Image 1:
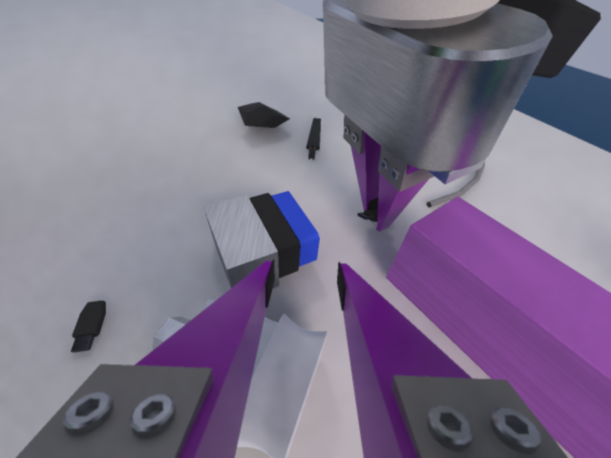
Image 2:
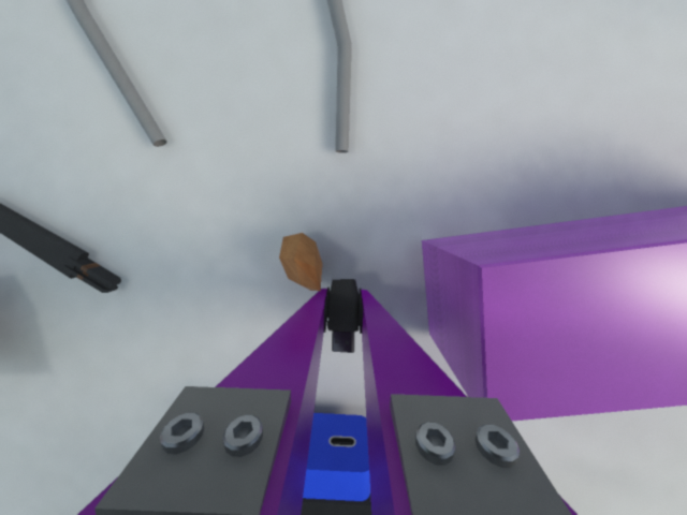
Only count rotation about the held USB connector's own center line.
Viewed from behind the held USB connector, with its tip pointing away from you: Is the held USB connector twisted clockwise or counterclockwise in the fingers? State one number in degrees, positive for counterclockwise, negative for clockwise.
-19.8
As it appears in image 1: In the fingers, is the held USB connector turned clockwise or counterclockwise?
counterclockwise
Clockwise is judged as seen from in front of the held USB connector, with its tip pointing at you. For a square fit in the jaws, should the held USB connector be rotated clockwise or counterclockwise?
clockwise
